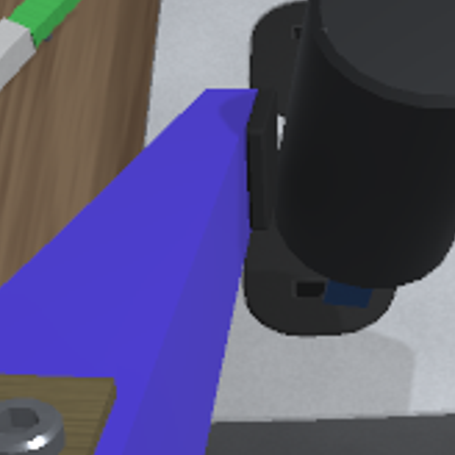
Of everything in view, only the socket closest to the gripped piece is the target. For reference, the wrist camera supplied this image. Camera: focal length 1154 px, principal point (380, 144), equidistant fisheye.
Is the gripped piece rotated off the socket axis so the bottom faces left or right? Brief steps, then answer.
Bottom at (345, 265)
50 mm back along its center line: (416, 18)
If it were straight, that would be at (335, 15)
The difference has a component of 81.9 px right
At about 8.93 px/mm, that's 81.9 / 8.93 = 9.2 mm
Its tail end leans asin(9.2 / 50) = 11° that way, so its bottom points left
Final answer: left

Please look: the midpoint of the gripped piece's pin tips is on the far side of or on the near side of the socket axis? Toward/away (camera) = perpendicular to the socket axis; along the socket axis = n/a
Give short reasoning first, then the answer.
Bottom at (345, 265), socket at (318, 253)
Gap along the axis ≈ 11.0 mm
Pushed straight in, it lands at (347, 305)
Its miss has a component of 53.8 px to the near side
Scale that way ≈ 5.39 px/mm
Offset = 53.8 / 5.39 = 10.0 mm
Final answer: near side

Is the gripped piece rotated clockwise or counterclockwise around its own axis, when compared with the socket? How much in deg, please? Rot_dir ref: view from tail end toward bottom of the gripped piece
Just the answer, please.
clockwise, 3°

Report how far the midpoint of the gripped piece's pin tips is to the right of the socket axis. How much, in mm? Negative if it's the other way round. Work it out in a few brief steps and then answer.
Bottom at (345, 265), socket at (318, 253)
Gap along the axis ≈ 11.0 mm
Pushed straight in, it lands at (347, 305)
Its miss has a component of 25.6 px right
Scale that way ≈ 6.44 px/mm
Offset = 25.6 / 6.44 = 4.0 mm
Final answer: 4.0

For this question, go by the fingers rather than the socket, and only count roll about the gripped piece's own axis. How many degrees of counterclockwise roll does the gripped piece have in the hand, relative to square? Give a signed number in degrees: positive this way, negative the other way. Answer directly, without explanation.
0

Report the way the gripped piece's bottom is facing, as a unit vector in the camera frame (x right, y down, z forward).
[-0.18, 0.64, 0.75]

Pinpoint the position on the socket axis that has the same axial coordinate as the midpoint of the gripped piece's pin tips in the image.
(315, 212)
